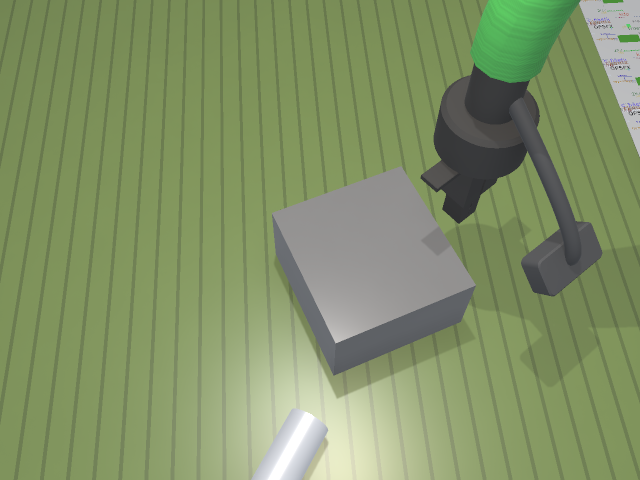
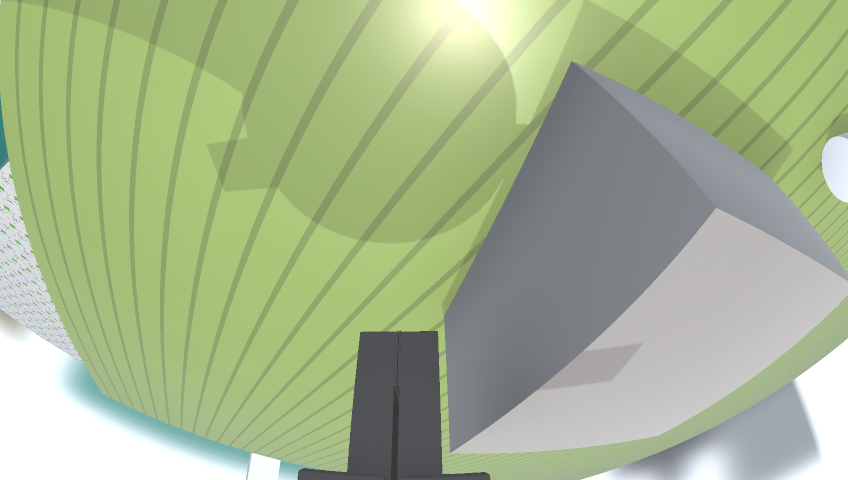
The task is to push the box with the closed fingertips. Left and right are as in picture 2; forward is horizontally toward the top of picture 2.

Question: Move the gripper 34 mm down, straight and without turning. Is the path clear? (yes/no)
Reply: yes
